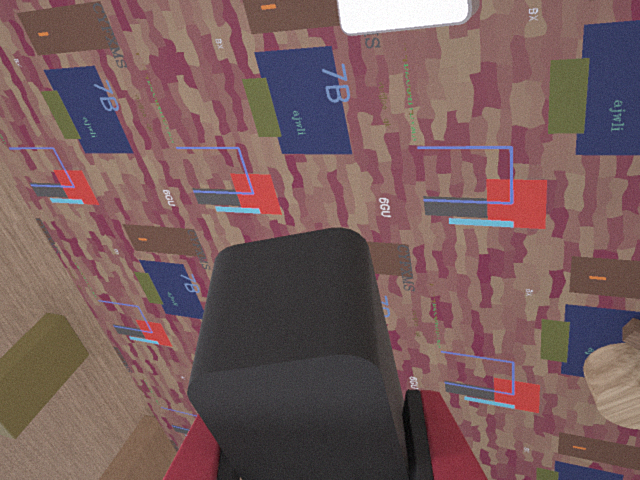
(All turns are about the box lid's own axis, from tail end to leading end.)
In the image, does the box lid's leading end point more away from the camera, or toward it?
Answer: Away
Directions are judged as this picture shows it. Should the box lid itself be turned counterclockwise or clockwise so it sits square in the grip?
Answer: Clockwise
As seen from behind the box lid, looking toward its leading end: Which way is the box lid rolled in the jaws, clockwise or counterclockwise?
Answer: Counterclockwise
